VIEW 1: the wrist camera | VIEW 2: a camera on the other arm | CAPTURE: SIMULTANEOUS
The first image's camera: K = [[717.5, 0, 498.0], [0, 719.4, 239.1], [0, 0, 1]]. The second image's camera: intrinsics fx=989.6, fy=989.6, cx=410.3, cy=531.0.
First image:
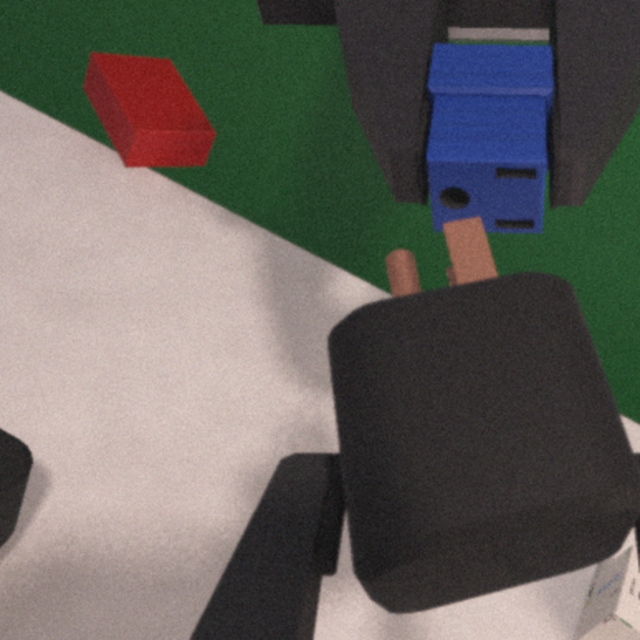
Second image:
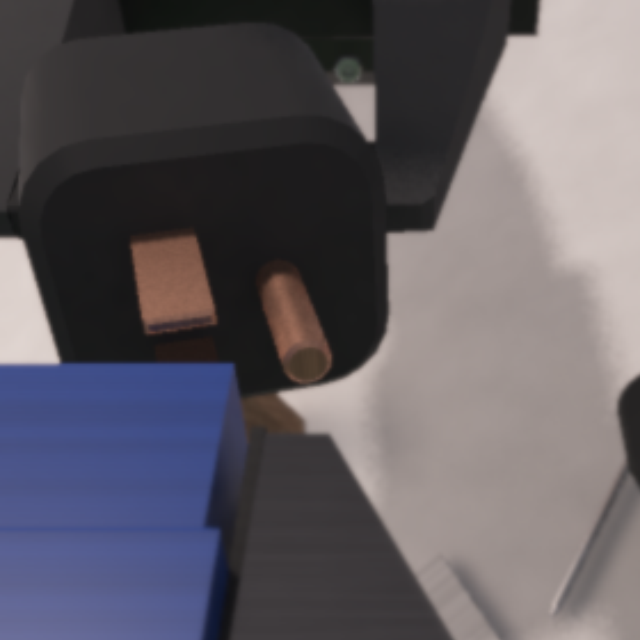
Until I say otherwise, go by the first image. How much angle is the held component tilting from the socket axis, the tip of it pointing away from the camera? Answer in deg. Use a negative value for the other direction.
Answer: -4

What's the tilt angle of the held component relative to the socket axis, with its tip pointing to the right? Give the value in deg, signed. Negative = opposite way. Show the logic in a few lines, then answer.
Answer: Tip at (433,249)
50 mm back along its center line: (503,548)
If it were straight, that would be at (396,548)
The difference has a component of 107.7 px to the right
At about 7.8 px/mm, that's 107.7 / 7.8 = 13.8 mm
Its tail end leans asin(13.8 / 50) = 16° that way, so its tip points to the left
Final answer: -16

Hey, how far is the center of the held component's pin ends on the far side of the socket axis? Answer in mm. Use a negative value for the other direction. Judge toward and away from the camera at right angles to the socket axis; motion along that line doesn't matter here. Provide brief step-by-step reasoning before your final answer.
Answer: The first image: tip at (433,249), socket at (486,199)
The second image: tip at (247,374), socket at (128,443)
Let g be the gap along the axis, d the offset away from the first image's camera, and s the offset to the right in the first image
s ≈ -8.6 mm
In the first image it looks 9.2 mm out along the axis: 0.7 g + 0.72 d + 0.03 s = 9.2
In the second image it looks 9.3 mm out along the axis: 0.72 g - 0.61 d - 0.33 s = 9.3
Solving: g = 11.0 mm, d = 2.4 mm
Final answer: 2.4

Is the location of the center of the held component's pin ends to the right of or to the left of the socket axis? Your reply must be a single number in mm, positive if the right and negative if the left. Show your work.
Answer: Tip at (433,249), socket at (486,199)
Gap along the axis ≈ 11.1 mm
Pushed straight in, it lands at (438,204)
Its miss has a component of 47.2 px to the left
Scale that way ≈ 5.51 px/mm
Offset = 47.2 / 5.51 = 8.6 mm
Final answer: -8.6
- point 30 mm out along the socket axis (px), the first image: (478,336)
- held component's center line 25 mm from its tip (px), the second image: (213,252)
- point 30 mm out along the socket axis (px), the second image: (181,246)
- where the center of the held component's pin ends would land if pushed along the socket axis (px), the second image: (233,457)

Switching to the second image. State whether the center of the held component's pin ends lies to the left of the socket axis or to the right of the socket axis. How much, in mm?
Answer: 8.8 mm right

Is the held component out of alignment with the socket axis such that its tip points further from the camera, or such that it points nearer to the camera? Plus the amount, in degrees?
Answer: 10° nearer

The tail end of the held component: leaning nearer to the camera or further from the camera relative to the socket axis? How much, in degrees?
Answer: 10° further
